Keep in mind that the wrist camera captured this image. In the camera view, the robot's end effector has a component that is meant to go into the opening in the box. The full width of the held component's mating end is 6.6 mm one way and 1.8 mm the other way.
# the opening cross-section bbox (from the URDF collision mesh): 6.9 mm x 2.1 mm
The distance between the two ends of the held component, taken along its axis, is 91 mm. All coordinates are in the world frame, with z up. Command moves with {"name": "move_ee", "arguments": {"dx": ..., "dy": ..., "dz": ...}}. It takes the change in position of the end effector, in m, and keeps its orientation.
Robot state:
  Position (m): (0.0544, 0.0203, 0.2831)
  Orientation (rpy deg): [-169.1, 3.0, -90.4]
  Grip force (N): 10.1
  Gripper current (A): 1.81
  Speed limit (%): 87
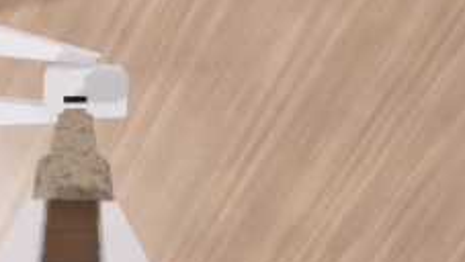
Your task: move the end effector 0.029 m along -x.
{"name": "move_ee", "arguments": {"dx": -0.0290, "dy": 0.0000, "dz": 0.0000}}
